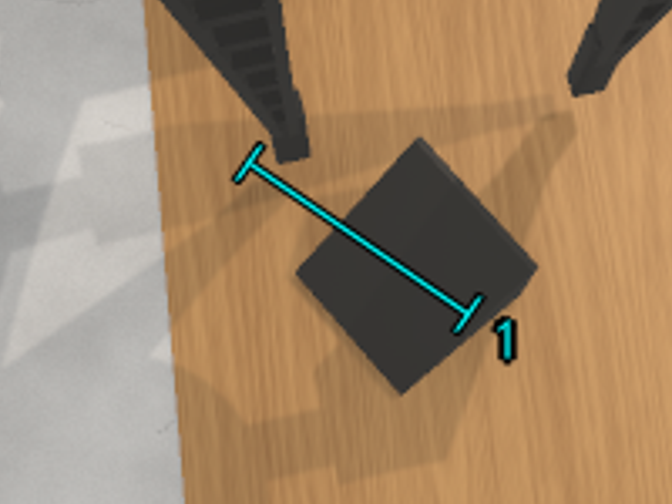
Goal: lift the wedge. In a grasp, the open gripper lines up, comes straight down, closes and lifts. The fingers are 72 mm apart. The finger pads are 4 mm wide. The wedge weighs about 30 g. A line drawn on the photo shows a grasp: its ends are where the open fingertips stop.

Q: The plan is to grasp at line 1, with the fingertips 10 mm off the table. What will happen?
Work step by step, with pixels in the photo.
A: Open fingertips: (248, 162) and (468, 314)
Way in: a finger hits the wedge at (495, 306).
Answer: A finger hits the wedge on the way in.
